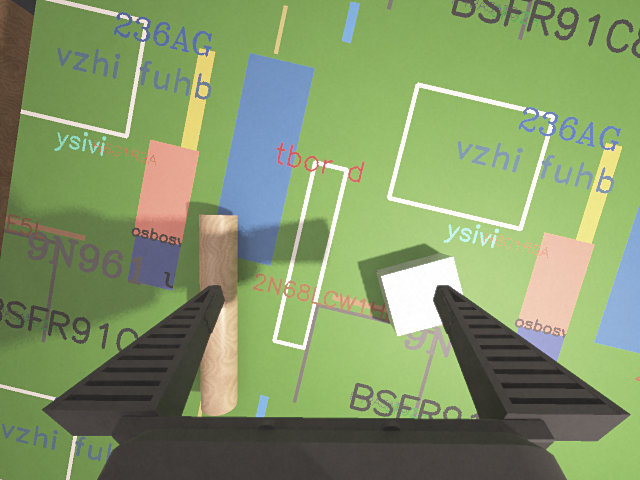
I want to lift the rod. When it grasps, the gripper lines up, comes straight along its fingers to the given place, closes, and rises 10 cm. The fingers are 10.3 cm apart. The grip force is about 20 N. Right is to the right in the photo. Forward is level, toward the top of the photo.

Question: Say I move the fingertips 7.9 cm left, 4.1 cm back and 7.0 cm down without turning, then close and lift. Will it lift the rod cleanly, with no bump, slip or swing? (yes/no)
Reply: yes

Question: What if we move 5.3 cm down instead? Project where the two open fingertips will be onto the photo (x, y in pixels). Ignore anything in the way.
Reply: (251, 272) and (404, 271)

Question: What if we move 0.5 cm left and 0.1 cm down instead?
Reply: (213, 292) and (423, 291)

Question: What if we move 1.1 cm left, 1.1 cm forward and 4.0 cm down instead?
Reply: (228, 258) and (392, 257)

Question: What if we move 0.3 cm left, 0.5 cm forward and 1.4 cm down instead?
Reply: (227, 276) and (419, 275)
